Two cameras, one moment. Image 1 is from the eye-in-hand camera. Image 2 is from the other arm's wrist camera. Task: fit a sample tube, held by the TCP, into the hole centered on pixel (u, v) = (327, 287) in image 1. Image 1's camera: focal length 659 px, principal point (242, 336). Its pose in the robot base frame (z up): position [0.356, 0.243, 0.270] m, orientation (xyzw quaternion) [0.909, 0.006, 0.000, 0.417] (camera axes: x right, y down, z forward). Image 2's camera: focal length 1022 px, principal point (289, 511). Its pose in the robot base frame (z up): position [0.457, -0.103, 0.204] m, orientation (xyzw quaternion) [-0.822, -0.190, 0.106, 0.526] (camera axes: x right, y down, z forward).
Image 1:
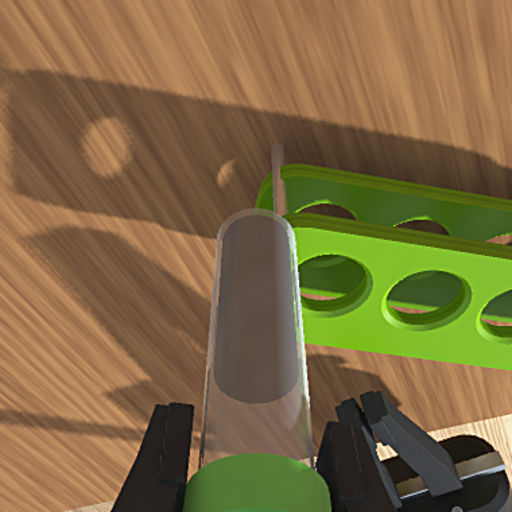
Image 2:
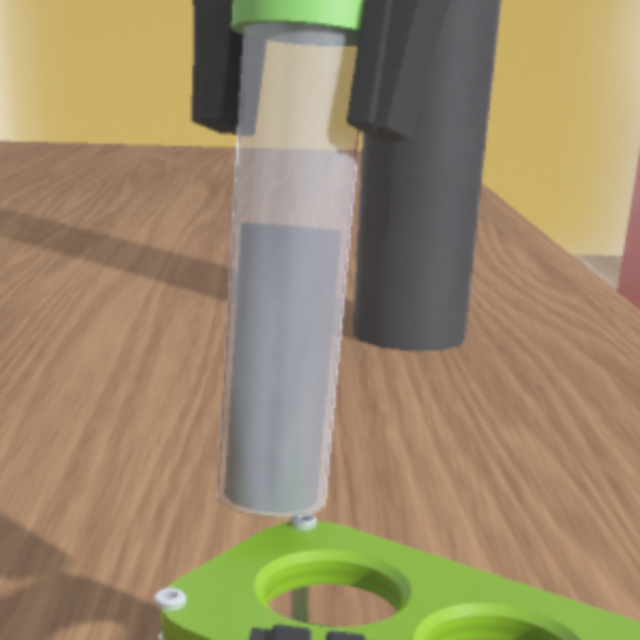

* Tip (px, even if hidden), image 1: (255, 241)
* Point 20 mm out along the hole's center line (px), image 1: (331, 328)
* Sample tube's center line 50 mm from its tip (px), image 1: (256, 339)
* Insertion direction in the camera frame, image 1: [0.00, -0.76, 0.65]
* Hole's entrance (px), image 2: (332, 585)
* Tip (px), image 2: (270, 503)
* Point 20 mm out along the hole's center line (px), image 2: (337, 499)
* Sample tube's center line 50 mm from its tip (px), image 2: (286, 290)
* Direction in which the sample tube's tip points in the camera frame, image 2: [-0.08, 0.95, 0.29]
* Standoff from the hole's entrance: 3 mm
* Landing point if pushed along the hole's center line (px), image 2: (270, 515)
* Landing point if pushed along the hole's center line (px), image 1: (255, 234)

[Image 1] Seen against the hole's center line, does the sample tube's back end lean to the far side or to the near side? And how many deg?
Near side, 9 deg

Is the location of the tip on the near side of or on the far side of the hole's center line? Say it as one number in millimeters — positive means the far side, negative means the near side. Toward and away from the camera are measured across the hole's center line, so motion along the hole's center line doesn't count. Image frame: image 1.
-28

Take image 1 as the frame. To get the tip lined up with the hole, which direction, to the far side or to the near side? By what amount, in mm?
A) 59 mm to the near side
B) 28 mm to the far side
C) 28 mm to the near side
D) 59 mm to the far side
B

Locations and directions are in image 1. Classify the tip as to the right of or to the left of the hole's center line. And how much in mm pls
Left, 24 mm
